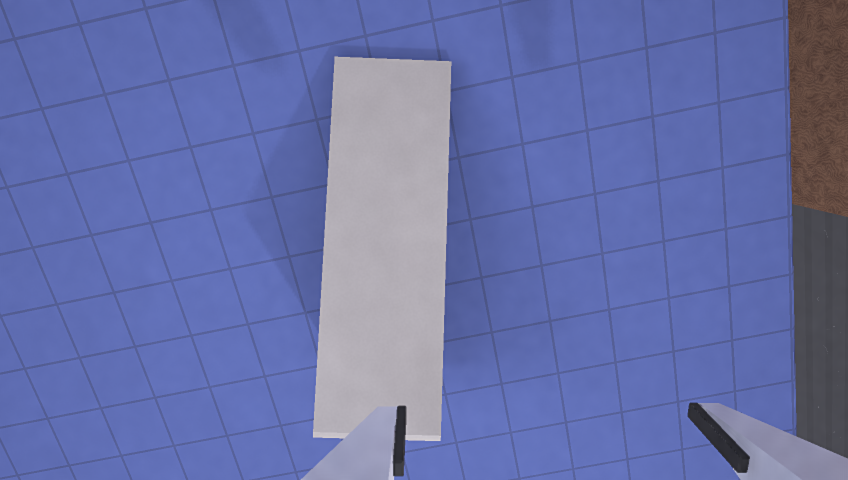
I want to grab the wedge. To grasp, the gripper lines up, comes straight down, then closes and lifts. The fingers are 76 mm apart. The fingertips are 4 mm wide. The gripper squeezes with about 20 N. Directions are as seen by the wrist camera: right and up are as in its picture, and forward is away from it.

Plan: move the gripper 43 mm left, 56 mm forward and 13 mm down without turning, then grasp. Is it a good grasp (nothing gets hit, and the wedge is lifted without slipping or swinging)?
Yes

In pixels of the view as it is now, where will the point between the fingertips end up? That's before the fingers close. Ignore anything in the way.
(397, 391)
